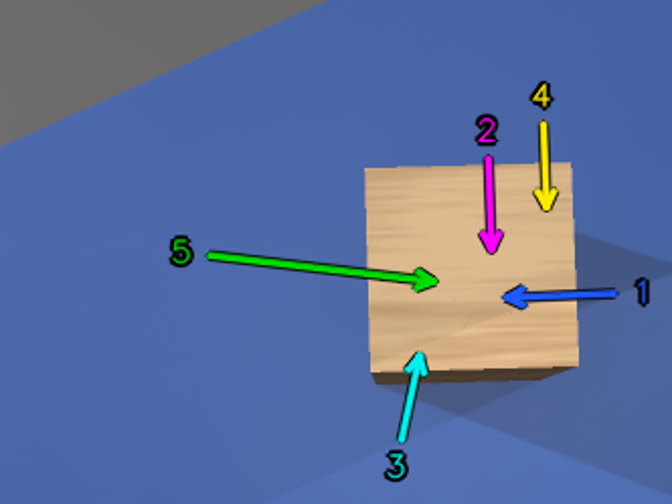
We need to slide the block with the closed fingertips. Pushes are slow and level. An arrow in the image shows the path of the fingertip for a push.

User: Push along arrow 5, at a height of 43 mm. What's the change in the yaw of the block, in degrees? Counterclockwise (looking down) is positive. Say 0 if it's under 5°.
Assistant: 0
